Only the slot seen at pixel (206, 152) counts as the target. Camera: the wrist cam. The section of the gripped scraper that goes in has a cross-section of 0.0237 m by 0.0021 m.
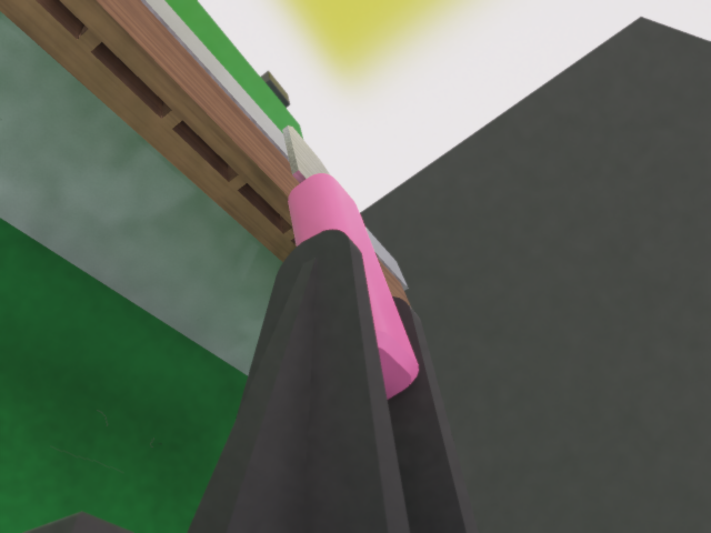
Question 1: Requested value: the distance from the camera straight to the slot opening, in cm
19.1 cm
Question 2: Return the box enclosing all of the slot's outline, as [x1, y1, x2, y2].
[172, 120, 238, 182]
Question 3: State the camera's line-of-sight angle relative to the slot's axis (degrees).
27°
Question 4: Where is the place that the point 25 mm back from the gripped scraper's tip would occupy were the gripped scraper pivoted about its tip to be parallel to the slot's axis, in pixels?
(318, 183)
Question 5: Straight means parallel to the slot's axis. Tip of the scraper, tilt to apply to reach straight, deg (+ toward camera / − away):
3°
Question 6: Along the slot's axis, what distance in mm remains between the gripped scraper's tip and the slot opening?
7.9 mm
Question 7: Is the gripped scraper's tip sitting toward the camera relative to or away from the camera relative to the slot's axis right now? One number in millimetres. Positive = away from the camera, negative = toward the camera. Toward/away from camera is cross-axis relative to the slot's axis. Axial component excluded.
-1.9
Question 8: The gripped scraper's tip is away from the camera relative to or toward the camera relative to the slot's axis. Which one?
toward
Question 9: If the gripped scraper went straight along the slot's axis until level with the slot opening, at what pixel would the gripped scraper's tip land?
(302, 134)
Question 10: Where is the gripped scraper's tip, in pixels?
(305, 144)
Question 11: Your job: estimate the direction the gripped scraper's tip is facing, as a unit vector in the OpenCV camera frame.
[-0.19, -0.59, 0.78]
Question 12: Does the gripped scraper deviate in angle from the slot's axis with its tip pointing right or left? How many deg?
right, 1°
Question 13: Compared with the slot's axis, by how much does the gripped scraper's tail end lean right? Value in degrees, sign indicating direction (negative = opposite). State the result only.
-1
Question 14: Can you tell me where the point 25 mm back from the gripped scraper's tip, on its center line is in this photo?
(315, 180)
